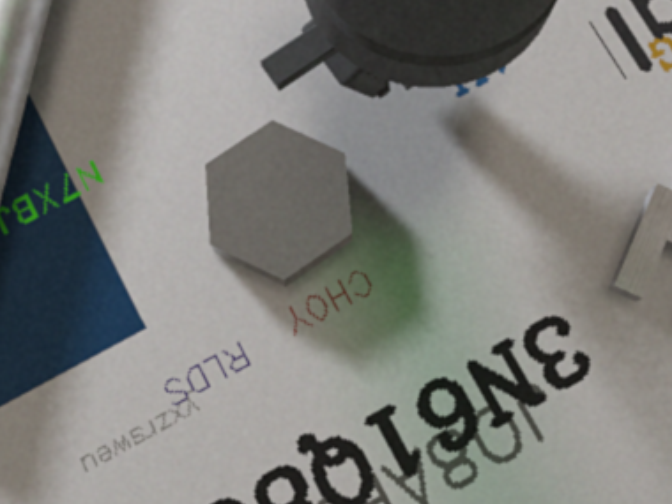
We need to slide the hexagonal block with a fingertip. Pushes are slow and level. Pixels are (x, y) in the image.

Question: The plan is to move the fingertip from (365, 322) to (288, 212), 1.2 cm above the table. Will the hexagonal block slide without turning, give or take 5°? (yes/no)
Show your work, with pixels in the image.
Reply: In the image, it goes mostly up.
The center of mass is at (279, 203).
The push's line passes through the center of mass.
Pushing up, through the center of mass, slides it with almost no turn.
Answer: yes
